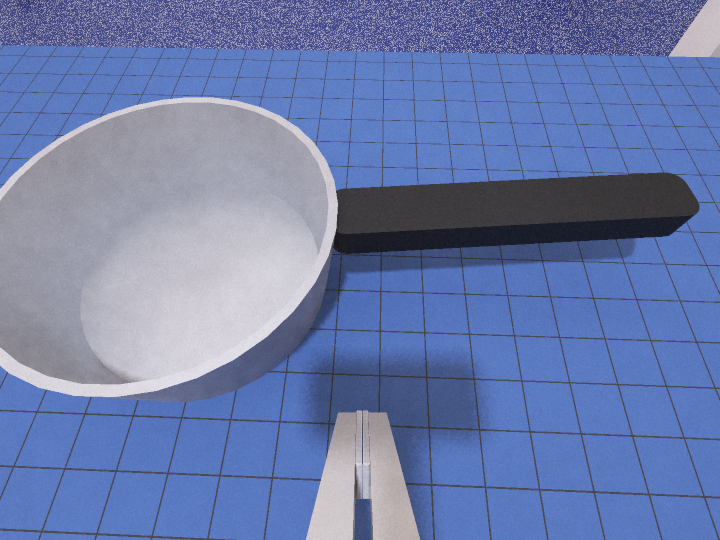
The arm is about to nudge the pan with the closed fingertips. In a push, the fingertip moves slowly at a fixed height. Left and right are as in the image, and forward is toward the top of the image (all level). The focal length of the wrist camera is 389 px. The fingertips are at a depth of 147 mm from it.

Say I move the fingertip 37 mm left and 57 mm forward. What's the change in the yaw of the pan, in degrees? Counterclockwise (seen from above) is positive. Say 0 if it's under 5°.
8

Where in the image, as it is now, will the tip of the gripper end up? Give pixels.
[281, 289]

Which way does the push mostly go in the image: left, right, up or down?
up

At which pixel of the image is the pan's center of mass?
[216, 254]

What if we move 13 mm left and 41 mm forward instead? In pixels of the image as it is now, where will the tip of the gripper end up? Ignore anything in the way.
[331, 323]

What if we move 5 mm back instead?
[361, 439]

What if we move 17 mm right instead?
[406, 424]

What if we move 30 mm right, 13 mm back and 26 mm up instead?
[460, 457]
